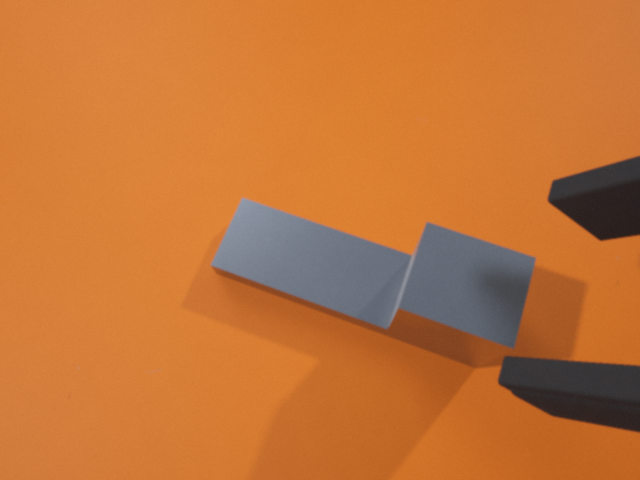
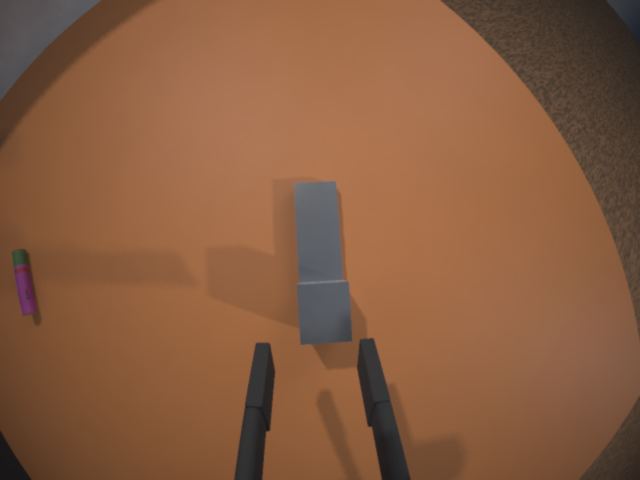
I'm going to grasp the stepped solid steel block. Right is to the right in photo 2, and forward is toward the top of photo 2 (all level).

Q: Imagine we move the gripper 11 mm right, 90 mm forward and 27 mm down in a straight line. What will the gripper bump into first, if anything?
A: Nothing
